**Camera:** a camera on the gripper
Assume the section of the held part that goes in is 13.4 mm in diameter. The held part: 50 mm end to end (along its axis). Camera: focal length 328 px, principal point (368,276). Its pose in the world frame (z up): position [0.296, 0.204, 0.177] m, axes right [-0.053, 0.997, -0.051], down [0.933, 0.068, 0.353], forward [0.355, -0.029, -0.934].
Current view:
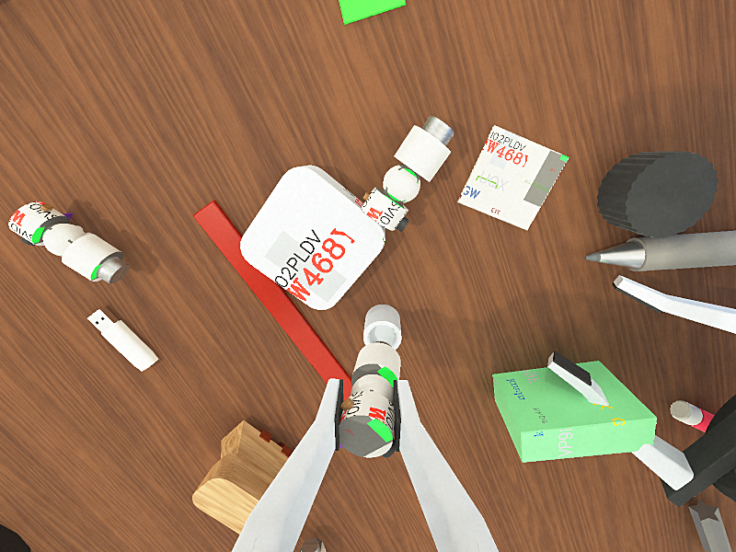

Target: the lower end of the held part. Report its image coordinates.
(380,352)
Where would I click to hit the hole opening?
(382,337)
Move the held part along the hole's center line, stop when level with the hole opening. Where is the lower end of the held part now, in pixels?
(381,330)
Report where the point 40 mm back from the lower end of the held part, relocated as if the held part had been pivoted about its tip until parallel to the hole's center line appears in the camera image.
(379,413)
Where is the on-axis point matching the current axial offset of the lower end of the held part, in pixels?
(381,360)
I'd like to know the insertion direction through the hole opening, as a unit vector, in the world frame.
[0.00, 0.00, -1.00]
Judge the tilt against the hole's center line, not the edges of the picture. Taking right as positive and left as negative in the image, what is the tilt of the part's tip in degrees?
6°
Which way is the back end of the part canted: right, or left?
It's canted left.
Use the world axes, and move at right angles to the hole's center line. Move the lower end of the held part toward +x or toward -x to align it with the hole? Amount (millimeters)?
+x, 4.6 mm
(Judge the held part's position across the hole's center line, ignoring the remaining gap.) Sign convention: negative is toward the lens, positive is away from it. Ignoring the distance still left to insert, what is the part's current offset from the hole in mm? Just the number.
-4.7
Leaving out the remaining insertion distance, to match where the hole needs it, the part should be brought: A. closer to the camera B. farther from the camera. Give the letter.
B
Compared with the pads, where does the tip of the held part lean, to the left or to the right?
Right
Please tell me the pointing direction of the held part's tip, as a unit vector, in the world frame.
[-0.03, 0.10, -1.00]
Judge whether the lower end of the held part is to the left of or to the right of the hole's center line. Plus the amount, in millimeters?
Left, 0.6 mm
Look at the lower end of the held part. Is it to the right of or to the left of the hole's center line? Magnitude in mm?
Left, 0.6 mm
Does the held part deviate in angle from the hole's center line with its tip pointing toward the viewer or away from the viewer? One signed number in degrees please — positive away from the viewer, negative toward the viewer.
-1
